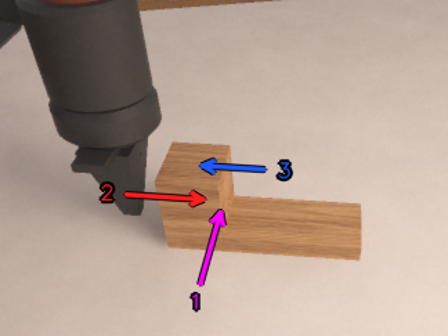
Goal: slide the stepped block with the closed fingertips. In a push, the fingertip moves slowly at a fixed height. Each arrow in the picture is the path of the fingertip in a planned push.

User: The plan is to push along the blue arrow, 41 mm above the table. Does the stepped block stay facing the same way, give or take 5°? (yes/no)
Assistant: no
